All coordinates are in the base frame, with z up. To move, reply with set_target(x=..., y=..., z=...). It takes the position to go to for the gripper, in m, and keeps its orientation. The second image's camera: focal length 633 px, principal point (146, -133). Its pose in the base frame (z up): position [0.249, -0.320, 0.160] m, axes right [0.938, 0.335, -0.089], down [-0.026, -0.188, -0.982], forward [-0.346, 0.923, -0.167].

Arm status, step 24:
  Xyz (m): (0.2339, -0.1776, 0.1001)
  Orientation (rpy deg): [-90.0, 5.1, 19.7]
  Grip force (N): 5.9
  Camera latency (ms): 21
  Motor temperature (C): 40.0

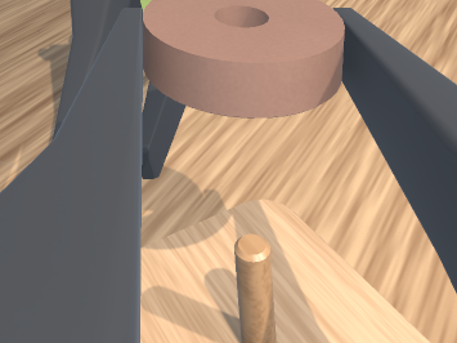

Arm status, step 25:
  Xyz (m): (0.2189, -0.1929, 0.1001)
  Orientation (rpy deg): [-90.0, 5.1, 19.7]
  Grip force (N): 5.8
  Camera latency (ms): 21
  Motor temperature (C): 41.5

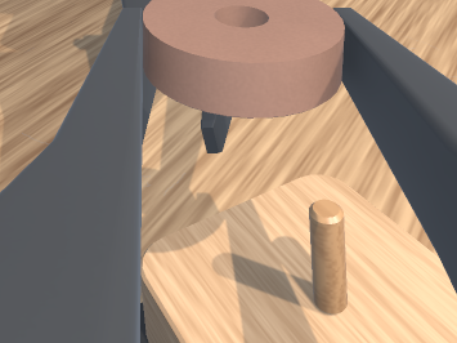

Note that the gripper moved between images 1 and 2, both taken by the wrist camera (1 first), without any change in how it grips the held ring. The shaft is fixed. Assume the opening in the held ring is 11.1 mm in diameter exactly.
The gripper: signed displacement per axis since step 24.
(-0.0150, -0.0153, 0.0000)
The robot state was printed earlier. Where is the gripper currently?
(0.2189, -0.1929, 0.1001)
